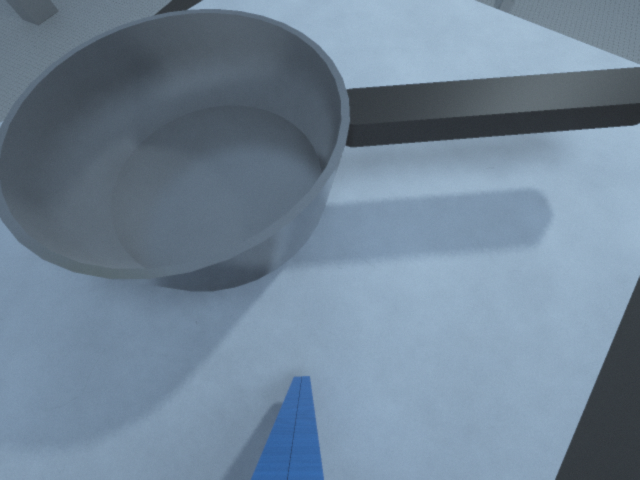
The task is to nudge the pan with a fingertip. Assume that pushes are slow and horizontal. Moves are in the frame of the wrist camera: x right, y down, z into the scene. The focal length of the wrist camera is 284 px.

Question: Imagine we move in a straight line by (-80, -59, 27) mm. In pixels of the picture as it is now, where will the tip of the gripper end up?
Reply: (150, 244)

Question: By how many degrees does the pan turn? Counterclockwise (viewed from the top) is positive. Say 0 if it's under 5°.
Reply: -24
